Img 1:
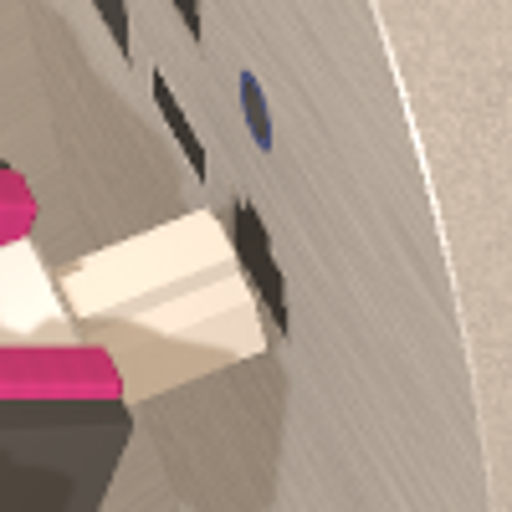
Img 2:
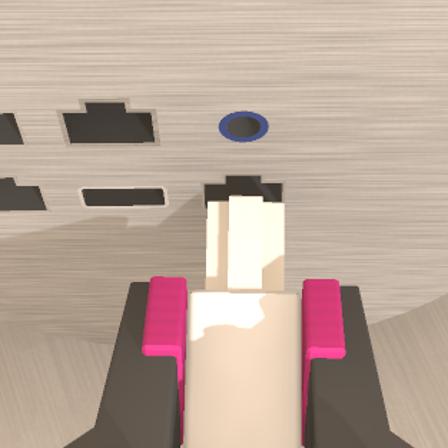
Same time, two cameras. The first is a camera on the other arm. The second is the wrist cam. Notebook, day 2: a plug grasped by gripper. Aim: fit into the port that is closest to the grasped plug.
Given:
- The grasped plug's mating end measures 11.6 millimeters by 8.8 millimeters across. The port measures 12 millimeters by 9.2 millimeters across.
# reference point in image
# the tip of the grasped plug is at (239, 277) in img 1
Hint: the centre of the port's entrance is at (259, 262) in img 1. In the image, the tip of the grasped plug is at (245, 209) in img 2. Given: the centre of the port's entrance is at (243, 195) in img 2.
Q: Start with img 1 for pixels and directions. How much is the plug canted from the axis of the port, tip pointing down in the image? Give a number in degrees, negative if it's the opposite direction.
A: -5.3
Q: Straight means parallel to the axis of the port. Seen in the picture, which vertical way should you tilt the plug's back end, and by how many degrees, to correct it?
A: Up, 5.3°
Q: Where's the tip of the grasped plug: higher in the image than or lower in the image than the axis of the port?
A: Lower
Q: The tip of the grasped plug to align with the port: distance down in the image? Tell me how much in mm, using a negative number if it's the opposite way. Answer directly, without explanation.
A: -0.7
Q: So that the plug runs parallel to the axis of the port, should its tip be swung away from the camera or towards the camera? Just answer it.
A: Away
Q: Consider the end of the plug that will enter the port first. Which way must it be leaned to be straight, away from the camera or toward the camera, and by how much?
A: Away from the camera, 8.4°
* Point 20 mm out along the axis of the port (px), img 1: (40, 328)
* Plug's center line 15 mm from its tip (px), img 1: (78, 342)
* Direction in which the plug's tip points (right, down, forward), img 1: [0.92, -0.39, 0.09]
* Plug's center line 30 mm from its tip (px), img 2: (243, 400)
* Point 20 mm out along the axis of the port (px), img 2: (245, 312)
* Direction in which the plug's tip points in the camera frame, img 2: [0.01, -0.97, 0.23]
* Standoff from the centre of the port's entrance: 2.0 mm
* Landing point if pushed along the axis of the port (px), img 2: (245, 198)
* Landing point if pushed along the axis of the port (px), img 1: (260, 270)
